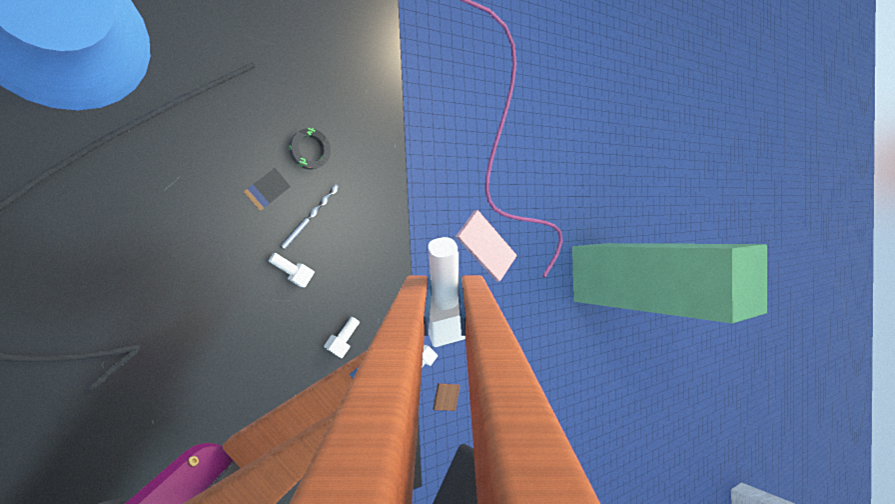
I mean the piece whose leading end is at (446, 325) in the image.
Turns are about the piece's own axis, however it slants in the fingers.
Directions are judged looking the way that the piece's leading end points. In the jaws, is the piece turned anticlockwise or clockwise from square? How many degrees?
17.8 deg anticlockwise
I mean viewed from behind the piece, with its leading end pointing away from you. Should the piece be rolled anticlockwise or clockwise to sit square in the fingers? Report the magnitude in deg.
17.8 deg clockwise
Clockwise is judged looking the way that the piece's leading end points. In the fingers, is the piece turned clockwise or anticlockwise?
Anticlockwise
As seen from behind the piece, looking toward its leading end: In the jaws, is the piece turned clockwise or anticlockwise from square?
Anticlockwise
